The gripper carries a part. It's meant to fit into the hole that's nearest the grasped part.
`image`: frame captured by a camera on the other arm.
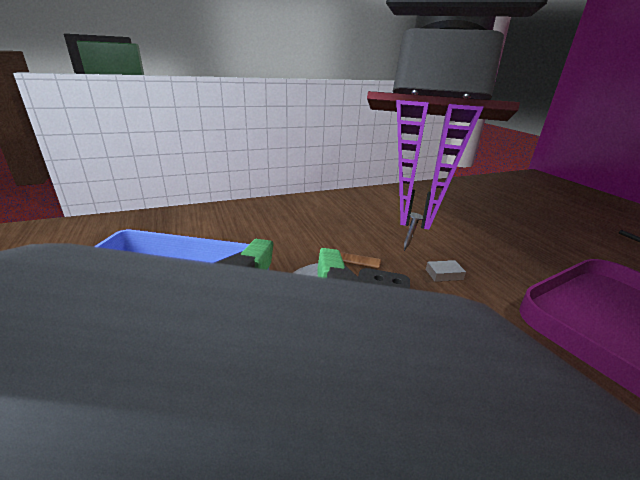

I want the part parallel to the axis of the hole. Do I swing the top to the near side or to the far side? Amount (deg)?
4° to the near side
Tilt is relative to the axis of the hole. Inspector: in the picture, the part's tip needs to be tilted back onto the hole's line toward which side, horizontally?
Right
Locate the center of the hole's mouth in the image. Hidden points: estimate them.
(397, 280)
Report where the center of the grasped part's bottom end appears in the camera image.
(404, 250)
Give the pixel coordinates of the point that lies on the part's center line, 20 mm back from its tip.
(412, 228)
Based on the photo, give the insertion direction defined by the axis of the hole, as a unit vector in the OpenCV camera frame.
[-0.04, 0.87, 0.48]
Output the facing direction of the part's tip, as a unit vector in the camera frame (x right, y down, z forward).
[-0.19, 0.87, 0.45]
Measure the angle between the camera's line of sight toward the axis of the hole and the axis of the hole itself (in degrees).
56
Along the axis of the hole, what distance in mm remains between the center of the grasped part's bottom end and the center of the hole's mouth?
29.5 mm
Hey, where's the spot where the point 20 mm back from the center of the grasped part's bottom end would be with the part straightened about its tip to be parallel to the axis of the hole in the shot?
(408, 228)
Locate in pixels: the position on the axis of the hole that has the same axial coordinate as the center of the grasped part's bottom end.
(402, 250)
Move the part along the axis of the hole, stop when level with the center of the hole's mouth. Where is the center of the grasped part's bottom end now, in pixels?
(398, 281)
